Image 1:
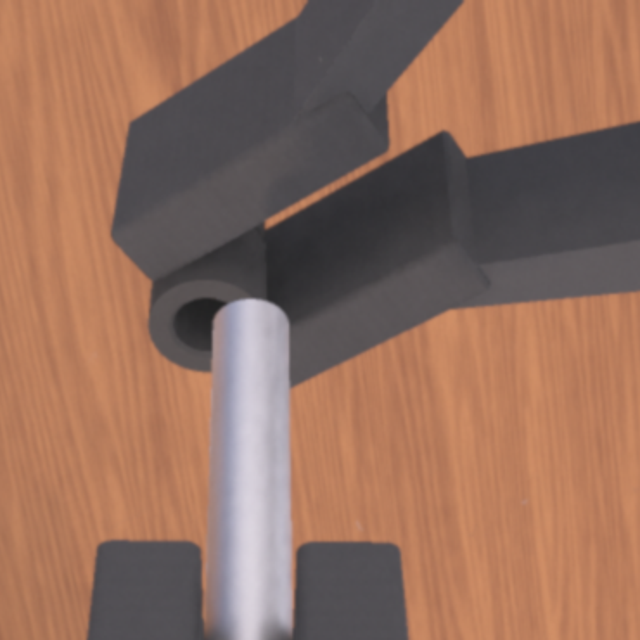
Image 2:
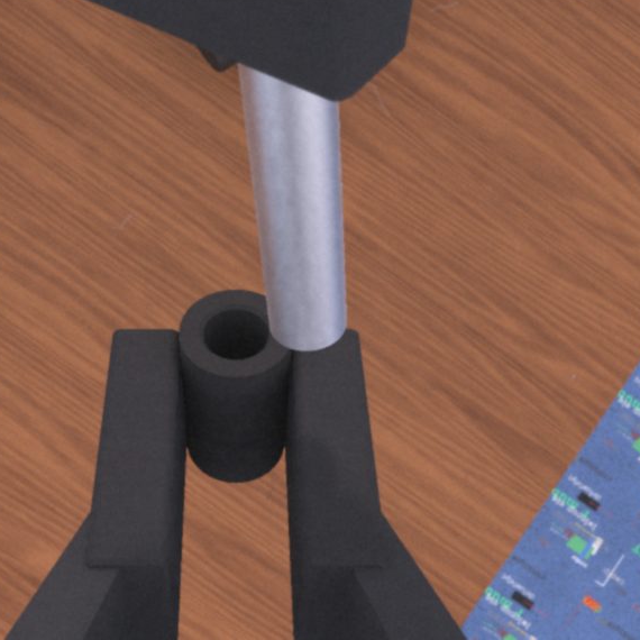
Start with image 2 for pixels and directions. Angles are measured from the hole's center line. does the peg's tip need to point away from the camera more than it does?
yes
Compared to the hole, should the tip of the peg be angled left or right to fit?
Left.
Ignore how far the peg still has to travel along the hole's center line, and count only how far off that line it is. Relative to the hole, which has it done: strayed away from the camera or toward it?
toward
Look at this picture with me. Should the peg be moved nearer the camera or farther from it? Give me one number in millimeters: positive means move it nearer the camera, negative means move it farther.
-12 mm
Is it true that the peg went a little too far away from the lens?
No
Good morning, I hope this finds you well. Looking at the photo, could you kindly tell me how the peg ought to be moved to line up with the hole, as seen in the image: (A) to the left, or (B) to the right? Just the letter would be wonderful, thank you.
A
